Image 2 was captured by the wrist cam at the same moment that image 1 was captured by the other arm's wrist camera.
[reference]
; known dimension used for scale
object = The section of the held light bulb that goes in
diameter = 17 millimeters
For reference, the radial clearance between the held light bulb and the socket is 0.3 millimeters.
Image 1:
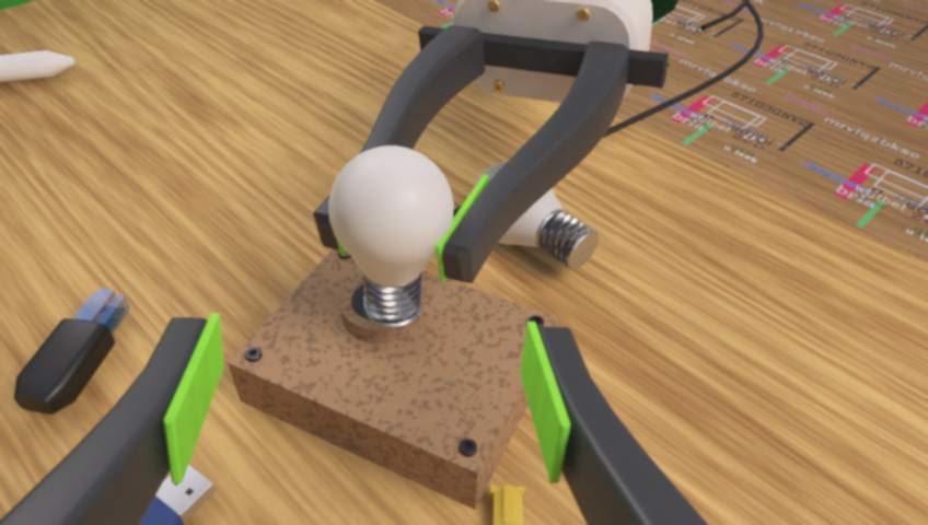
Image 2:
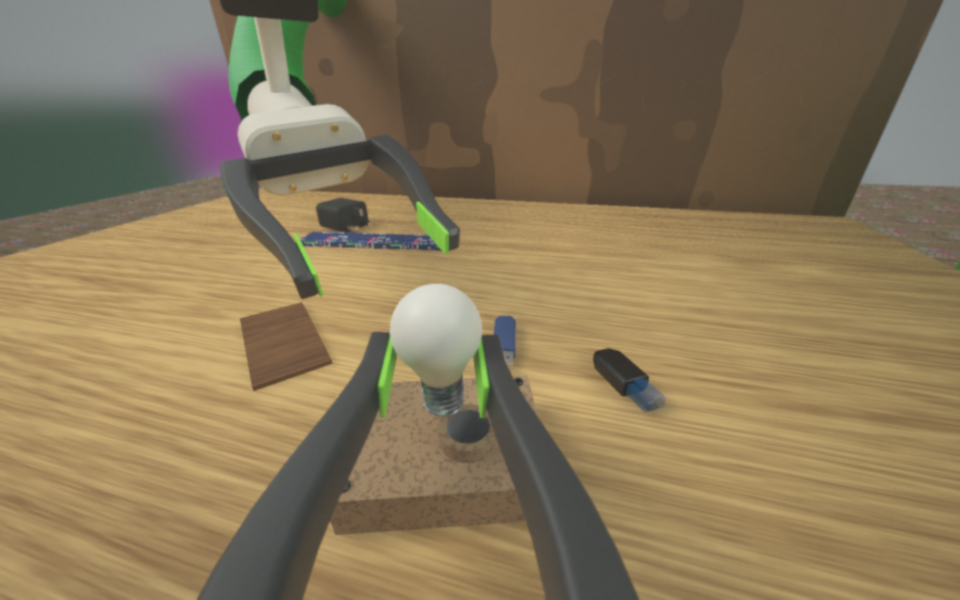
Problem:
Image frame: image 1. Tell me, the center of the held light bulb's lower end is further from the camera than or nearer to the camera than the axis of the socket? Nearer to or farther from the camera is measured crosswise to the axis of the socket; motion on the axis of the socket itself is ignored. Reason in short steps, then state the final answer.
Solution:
Image 1: lower end at (392, 308), socket at (379, 299)
Image 2: lower end at (444, 401), socket at (468, 425)
Let g be the gap along the axis, d the offset away from image 1's camera, and s the offset to the right in image 1
s ≈ 4.0 mm
In image 1 it looks -2.9 mm out along the axis: 0.69 g + 0.72 d - 0.01 s = -2.9
In image 2 it looks 10.0 mm out along the axis: 0.68 g - 0.61 d - 0.4 s = 10.0
Solving: g = 7.3 mm, d = -10.9 mm
So: Nearer
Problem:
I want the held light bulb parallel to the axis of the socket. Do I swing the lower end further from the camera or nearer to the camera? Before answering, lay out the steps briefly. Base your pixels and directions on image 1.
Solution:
If it were straight, the held light bulb would be seen about 43° from end-on
It's seen about 45° from end-on
Its tail end leans 45 - 43 = 2° further from the camera, so its lower end points nearer to the camera
So: Further
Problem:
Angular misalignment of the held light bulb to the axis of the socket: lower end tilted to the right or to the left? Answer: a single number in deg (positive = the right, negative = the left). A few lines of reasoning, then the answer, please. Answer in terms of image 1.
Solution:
Lower end at (392, 308)
50 mm back along its center line: (391, 166)
If it were straight, that would be at (383, 171)
The difference has a component of 7.9 px to the right
At about 4.02 px/mm, that's 7.9 / 4.02 = 2.0 mm
Its tail end leans asin(2.0 / 50) = 2° that way, so its lower end points to the left
So: -2
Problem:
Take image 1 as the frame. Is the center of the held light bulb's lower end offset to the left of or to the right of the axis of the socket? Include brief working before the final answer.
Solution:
Lower end at (392, 308), socket at (379, 299)
Gap along the axis ≈ 7.2 mm
Pushed straight in, it lands at (394, 324)
Its miss has a component of 13.0 px to the right
Scale that way ≈ 3.25 px/mm
Offset = 13.0 / 3.25 = 4.0 mm
So: Right
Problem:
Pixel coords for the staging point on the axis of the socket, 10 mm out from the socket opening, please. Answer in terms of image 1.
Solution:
(377, 277)
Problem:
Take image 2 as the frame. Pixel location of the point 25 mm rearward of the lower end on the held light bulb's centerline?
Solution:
(439, 354)
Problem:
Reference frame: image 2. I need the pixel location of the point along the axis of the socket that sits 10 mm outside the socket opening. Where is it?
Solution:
(467, 407)
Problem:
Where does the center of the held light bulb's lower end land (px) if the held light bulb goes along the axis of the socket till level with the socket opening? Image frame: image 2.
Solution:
(445, 414)
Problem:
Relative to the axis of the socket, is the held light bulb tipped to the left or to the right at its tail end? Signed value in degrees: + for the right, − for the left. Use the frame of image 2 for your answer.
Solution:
-1
